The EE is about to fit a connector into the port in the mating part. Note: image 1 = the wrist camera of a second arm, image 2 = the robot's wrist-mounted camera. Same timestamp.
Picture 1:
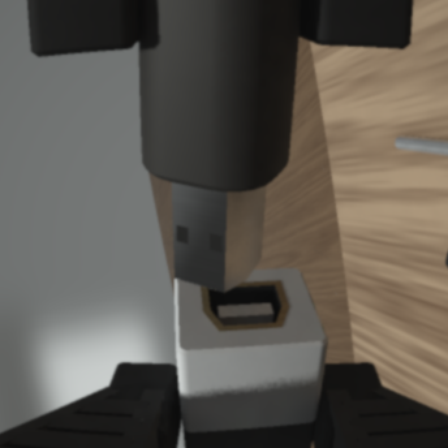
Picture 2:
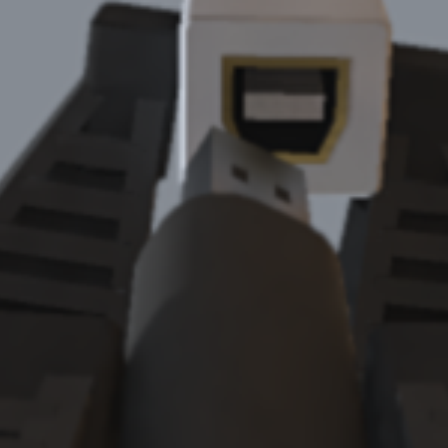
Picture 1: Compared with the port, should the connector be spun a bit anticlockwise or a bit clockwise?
anticlockwise
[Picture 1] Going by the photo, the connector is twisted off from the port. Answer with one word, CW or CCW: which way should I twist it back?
CCW
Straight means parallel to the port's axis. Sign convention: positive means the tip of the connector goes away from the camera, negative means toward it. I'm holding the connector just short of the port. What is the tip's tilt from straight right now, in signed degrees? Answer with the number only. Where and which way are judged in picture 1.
2
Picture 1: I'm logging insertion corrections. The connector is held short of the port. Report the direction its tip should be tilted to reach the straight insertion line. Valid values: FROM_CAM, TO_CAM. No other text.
TO_CAM
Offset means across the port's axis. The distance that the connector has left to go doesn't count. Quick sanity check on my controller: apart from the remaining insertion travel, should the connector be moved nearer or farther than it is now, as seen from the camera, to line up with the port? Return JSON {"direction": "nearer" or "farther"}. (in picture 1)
{"direction": "farther"}
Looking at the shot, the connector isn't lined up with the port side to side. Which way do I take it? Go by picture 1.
Right
